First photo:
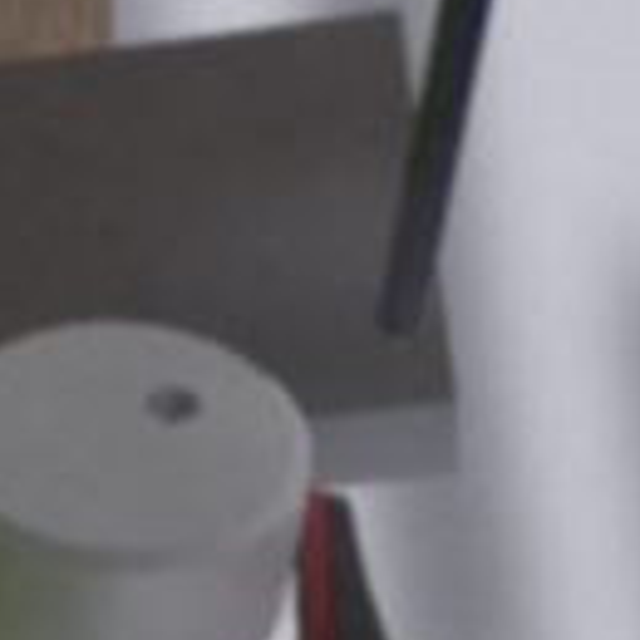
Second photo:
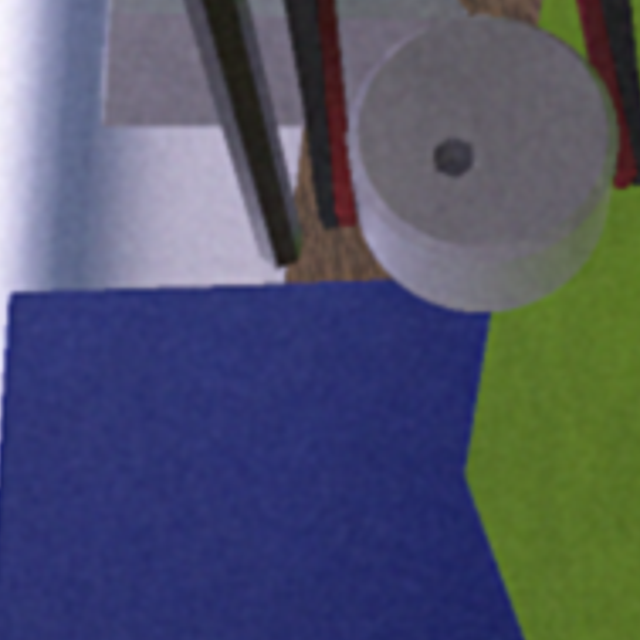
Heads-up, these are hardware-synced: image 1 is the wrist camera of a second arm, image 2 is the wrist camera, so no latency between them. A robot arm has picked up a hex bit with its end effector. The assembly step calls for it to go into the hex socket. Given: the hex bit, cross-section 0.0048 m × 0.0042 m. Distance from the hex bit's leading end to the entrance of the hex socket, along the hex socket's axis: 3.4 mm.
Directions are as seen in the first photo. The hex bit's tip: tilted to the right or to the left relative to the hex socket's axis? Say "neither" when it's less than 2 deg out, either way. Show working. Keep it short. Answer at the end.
Tip at (399, 328)
20 mm back along its center line: (440, 127)
If it were straight, that would be at (441, 127)
The difference has a component of 0.8 px to the left
At about 12.33 px/mm, that's 0.8 / 12.33 = 0.1 mm
Its tail end leans asin(0.1 / 20) = 0° that way
Answer: neither
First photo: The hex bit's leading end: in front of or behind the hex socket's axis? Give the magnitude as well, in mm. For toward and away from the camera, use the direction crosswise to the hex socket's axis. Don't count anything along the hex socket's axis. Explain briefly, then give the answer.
The first photo: tip at (399, 328), hex socket at (172, 403)
The second photo: tip at (282, 248), hex socket at (453, 157)
Let g be the gap along the axis, d the offset away from the first photo's camera, and s the offset to the right in the first photo
s ≈ 18.0 mm
In the first photo it looks 8.6 mm out along the axis: 0.79 g + 0.61 d - 0.06 s = 8.6
In the second photo it looks -8.6 mm out along the axis: 0.43 g - 0.9 d + 0.01 s = -8.6
Solving: g = 3.4 mm, d = 11.4 mm
Answer: 11.4 mm behind
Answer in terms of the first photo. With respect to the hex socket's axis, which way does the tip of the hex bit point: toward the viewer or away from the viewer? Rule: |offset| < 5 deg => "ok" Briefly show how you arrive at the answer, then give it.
Tip at (399, 328)
20 mm back along its center line: (440, 127)
If it were straight, that would be at (441, 127)
The difference has a component of 0.6 px toward the viewer
At about 5.29 px/mm, that's 0.6 / 5.29 = 0.1 mm
Its tail end leans asin(0.1 / 20) = 0° that way
Answer: ok
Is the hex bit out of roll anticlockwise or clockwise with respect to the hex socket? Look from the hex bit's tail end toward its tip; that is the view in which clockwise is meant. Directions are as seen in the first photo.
clockwise
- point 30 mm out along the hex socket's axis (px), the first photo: (210, 73)
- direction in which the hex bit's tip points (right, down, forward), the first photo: [-0.13, 0.86, 0.49]
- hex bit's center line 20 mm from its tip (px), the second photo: (259, 162)
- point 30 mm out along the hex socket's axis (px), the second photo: (449, 16)
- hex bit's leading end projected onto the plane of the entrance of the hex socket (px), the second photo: (285, 261)
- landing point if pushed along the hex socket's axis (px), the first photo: (392, 360)
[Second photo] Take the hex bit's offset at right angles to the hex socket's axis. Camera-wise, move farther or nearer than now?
Farther
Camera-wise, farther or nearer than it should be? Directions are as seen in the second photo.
Nearer
